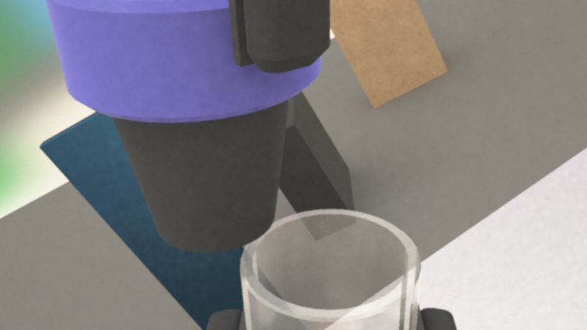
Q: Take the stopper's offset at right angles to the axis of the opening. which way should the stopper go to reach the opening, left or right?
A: right
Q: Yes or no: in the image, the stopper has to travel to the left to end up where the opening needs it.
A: No
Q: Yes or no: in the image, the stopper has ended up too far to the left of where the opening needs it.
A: Yes
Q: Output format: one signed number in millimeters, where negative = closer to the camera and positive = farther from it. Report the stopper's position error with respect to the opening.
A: 4.8
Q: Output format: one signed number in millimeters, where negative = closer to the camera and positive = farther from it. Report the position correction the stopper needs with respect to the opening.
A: -4.8
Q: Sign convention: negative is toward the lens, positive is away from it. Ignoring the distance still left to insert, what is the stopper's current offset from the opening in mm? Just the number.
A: 4.8
